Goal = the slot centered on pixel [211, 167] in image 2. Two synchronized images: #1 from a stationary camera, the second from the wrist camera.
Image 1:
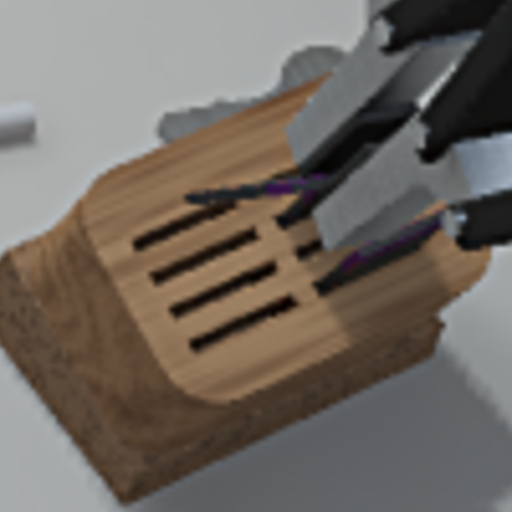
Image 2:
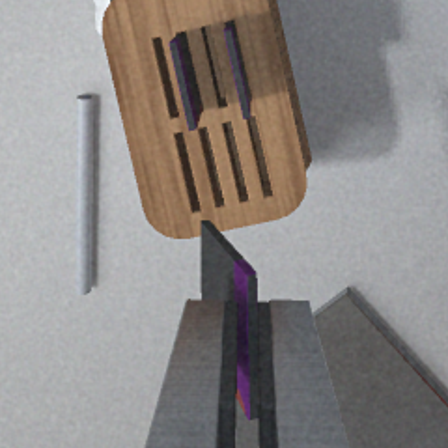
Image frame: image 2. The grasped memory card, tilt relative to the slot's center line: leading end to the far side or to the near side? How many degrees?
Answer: Far side, 11°
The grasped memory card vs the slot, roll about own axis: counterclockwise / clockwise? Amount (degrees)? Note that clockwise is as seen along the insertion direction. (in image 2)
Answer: Clockwise, 13°
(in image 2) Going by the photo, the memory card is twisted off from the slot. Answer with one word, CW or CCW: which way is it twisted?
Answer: CW
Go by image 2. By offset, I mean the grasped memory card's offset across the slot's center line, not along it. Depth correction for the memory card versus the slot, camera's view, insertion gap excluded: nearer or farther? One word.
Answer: nearer
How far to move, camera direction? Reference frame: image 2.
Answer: 9.3 mm toward the camera.
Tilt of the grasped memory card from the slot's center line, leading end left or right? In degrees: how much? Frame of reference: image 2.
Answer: Left, 18°
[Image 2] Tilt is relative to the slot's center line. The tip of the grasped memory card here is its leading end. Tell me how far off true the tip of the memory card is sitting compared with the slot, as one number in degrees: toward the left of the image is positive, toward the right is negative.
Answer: 18°
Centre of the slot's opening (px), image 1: x=206, y=256
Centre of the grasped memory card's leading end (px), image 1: x=242, y=190
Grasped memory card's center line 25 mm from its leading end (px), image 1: x=325, y=181
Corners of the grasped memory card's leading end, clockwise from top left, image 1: x=184, y=194, x=297, y=175, x=299, y=187, x=186, y=206
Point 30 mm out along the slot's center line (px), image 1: x=265, y=198
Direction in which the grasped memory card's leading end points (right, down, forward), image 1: [-0.39, 0.06, 0.92]
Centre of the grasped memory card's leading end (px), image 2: x=205, y=274
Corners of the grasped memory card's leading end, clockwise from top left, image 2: x=200, y=220, x=208, y=219, x=210, y=329, x=201, y=331
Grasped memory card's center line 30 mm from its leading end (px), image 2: x=249, y=340
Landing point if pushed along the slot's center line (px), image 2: x=215, y=199
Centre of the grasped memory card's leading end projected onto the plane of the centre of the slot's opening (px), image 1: x=162, y=270
